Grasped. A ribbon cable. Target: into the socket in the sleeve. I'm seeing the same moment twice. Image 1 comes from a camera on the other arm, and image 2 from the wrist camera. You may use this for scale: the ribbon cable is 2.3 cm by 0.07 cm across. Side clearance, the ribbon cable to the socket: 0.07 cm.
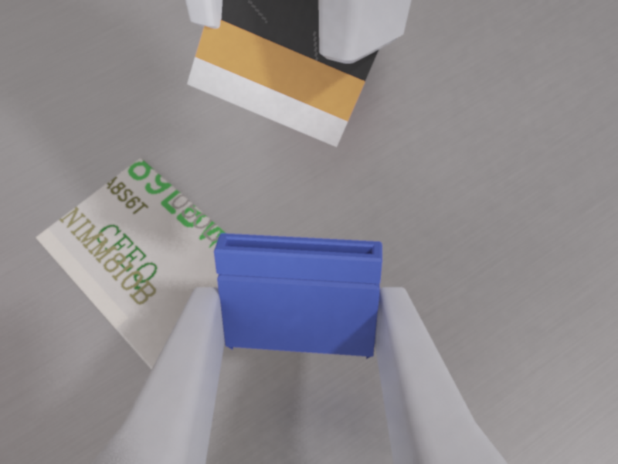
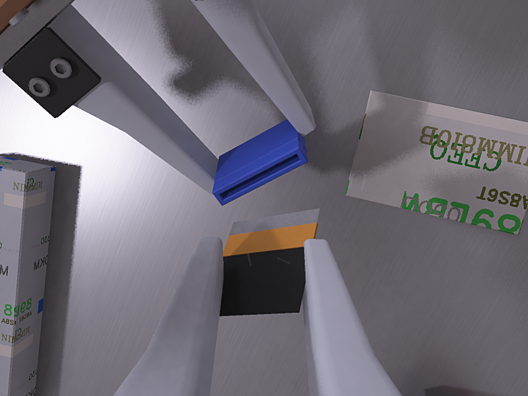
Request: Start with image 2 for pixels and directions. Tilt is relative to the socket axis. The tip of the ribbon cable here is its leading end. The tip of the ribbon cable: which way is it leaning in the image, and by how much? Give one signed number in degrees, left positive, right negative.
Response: -12°

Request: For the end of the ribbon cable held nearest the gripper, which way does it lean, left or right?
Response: left

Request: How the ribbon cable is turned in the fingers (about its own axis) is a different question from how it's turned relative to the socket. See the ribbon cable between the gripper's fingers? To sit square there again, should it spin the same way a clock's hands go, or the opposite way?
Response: It should spin the same way as a clock's hands, by 30°.

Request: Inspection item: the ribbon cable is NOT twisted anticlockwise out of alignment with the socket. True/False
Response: True

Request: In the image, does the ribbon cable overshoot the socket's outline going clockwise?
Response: Yes.

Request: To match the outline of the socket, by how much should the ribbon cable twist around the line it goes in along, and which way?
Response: Anticlockwise, 4°.

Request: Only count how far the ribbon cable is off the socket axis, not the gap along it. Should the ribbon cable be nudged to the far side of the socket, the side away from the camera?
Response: Yes

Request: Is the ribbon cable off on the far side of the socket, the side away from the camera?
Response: No

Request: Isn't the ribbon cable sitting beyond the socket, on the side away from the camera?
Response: No

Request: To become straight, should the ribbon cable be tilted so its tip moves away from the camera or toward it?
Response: It should be tilted so its tip moves away from the camera.

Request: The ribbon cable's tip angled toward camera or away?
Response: toward

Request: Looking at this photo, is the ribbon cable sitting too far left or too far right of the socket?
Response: It's sitting too far right.

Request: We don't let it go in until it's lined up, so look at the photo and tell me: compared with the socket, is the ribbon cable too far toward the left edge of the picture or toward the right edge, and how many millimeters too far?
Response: Toward the right edge, 4.1 mm
